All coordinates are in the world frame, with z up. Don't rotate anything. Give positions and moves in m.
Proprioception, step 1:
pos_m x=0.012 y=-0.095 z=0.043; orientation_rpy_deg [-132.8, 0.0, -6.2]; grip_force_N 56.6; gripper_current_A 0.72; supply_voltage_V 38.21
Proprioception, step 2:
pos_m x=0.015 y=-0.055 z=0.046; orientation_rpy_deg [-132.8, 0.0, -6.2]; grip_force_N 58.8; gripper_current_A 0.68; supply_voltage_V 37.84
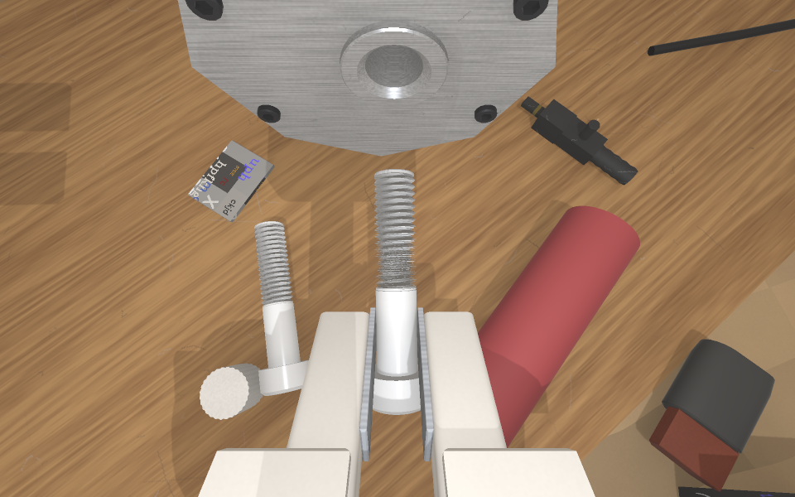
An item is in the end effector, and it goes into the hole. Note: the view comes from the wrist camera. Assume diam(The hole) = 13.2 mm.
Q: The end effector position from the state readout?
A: x=0.015 y=-0.055 z=0.046

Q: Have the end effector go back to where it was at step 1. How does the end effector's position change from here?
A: x=-0.003 y=-0.040 z=-0.003
